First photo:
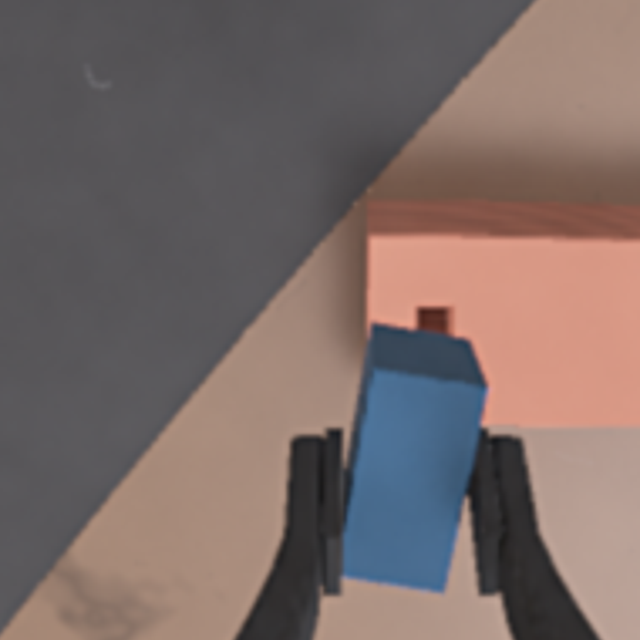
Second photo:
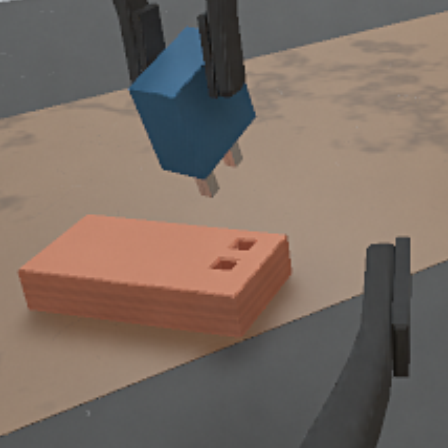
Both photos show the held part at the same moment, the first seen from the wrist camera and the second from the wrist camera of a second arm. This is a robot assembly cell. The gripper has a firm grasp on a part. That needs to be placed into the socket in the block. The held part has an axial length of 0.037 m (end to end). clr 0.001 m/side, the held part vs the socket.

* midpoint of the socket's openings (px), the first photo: (431, 354)
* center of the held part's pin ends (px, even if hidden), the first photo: (400, 398)
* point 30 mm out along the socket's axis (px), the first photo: (442, 462)
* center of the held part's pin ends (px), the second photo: (222, 176)
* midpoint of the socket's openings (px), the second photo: (233, 253)
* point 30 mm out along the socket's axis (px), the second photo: (218, 156)
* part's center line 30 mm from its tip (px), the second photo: (188, 84)
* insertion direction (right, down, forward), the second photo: [0.04, 0.85, 0.52]
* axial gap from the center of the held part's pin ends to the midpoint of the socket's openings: 29 mm
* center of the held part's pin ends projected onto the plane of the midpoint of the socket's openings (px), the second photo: (237, 274)
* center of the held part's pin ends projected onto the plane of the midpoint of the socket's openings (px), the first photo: (395, 297)
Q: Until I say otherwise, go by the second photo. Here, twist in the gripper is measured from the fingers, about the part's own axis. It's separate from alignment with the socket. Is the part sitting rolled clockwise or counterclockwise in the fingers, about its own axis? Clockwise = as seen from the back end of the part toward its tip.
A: clockwise
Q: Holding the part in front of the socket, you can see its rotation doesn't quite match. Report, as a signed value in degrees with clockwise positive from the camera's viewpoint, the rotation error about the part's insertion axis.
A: +9.8 degrees
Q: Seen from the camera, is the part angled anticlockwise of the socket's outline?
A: No
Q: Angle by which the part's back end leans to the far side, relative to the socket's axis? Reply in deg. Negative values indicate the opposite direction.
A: -16.5
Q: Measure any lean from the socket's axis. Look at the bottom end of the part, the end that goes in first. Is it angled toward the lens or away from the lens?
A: away
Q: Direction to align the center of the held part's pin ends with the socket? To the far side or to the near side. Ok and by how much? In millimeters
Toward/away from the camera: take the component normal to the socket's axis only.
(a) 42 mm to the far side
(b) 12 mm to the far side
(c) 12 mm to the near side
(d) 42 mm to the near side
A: b
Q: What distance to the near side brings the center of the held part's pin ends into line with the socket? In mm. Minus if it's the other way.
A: -12
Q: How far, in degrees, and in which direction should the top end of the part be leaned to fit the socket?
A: 8.5° to the right
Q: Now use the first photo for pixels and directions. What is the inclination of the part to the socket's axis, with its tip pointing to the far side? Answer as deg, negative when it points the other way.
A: 18.5
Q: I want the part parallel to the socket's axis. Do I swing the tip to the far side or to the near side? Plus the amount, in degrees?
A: near side, 18.5 deg
